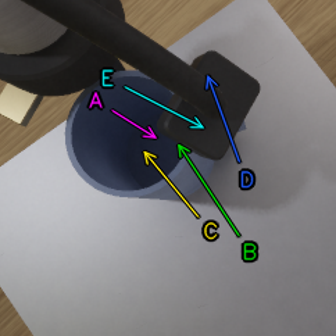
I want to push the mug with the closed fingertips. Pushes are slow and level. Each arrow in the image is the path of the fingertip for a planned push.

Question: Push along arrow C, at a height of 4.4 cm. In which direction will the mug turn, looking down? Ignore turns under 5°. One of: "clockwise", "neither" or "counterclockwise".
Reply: clockwise
